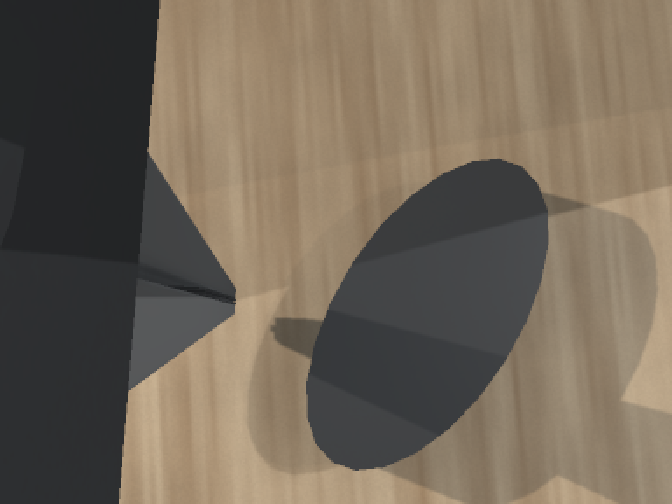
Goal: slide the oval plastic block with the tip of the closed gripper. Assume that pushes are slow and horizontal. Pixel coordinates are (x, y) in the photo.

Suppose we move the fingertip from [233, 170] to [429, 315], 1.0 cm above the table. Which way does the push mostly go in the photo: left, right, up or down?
right

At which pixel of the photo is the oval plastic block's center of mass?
[424, 312]

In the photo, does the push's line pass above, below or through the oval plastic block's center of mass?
Through it

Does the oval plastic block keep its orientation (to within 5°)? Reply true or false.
true
